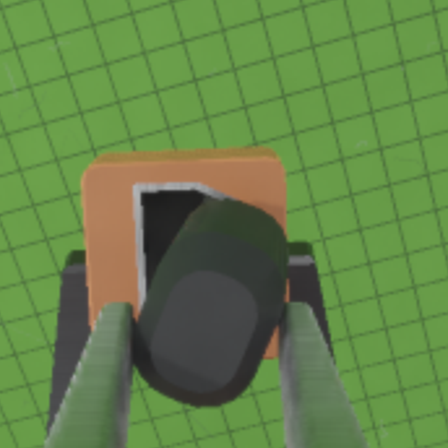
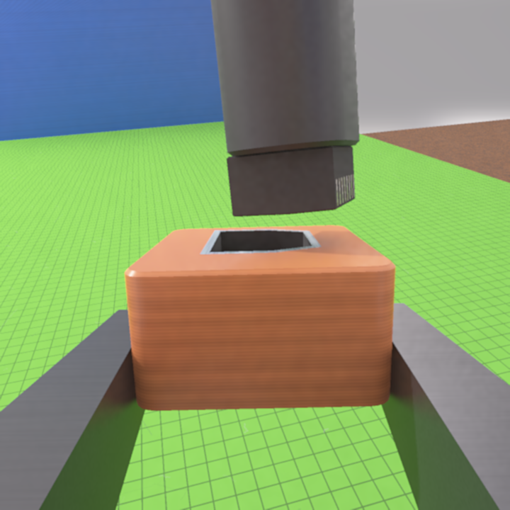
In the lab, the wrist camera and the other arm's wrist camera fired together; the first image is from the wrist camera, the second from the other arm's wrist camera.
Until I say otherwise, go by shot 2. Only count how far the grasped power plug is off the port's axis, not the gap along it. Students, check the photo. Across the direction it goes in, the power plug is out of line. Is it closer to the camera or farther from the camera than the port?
Closer

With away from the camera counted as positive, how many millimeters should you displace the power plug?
2 mm

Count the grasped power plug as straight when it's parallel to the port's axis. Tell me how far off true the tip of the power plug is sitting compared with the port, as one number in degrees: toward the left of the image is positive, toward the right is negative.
-4°

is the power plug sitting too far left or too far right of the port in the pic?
too far right

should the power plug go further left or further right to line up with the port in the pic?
further left
